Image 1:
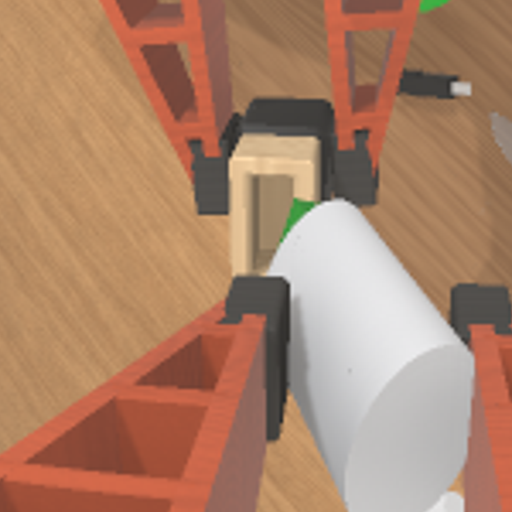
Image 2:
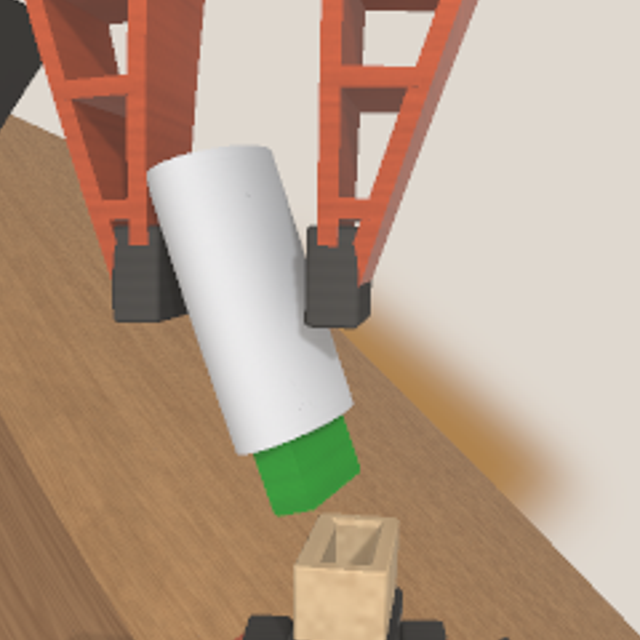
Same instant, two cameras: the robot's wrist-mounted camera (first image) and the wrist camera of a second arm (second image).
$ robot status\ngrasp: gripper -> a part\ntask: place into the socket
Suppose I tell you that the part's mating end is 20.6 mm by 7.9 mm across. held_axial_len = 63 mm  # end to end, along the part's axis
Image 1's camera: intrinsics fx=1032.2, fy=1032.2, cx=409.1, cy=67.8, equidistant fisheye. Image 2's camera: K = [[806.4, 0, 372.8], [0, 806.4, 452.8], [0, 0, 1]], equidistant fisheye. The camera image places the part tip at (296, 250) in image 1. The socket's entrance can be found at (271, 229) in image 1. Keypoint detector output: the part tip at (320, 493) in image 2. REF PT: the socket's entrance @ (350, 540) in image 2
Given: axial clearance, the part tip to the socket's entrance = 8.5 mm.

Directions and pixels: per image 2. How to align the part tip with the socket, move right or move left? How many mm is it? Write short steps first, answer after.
Tip at (320, 493), socket at (350, 540)
Gap along the axis ≈ 8.5 mm
Pushed straight in, it lands at (319, 537)
Its miss has a component of 30.8 px left
Scale that way ≈ 5.4 px/mm
Offset = 30.8 / 5.4 = 5.7 mm
Answer: 5.7 mm right

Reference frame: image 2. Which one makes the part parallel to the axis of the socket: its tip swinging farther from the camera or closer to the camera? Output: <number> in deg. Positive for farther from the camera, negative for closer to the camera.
4

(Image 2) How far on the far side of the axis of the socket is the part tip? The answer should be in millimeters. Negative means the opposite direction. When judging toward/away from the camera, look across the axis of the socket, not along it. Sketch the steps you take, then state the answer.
Image 2: tip at (320, 493), socket at (350, 540)
Image 1: tip at (296, 250), socket at (271, 229)
Let g be the gap along the axis, d the offset away from image 2's camera, and s the offset to the right in image 2
s ≈ -5.7 mm
In image 2 it looks 8.3 mm out along the axis: 0.93 g + 0.36 d + 0.01 s = 8.3
In image 1 it looks 2.3 mm out along the axis: 0.42 g + 0.84 d + 0.36 s = 2.3
Solving: g = 8.7 mm, d = 0.9 mm
Answer: 0.9

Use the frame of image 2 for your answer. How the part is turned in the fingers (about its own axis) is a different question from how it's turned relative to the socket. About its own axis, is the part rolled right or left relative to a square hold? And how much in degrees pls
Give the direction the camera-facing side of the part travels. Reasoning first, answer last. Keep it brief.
Across its tip, its midline runs from (303, 497) to (338, 490)
Square in the fingers, that would run from (301, 499) to (339, 488)
So it's rolled about 18° left
Answer: 18° left

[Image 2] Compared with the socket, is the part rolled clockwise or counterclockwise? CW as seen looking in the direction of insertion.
Clockwise

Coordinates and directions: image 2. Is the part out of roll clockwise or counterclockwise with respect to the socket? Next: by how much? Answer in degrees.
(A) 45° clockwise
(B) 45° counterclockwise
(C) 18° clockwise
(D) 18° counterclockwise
C

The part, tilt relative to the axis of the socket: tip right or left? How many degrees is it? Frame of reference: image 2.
19° right

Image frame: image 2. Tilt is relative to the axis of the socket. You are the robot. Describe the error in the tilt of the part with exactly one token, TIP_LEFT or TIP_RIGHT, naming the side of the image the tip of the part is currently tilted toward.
TIP_RIGHT
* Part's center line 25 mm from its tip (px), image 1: (334, 313)
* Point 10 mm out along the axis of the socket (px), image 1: (265, 250)
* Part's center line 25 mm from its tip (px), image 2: (276, 363)
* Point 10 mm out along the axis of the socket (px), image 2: (351, 488)
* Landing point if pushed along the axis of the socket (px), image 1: (301, 231)
